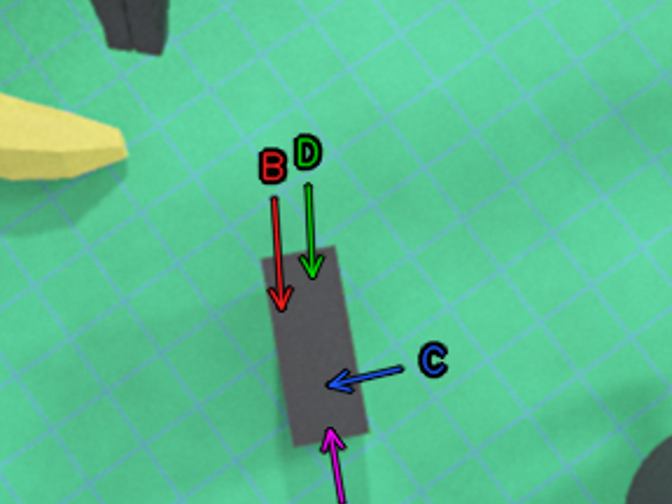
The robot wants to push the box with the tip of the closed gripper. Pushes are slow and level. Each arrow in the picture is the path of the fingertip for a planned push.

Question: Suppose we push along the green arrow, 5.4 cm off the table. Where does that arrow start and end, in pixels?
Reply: From [308, 185] to [312, 276]

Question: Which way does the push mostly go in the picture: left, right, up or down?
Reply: down

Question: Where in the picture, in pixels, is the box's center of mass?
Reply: [316, 353]

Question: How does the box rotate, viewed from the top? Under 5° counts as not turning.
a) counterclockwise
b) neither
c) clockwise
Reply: b
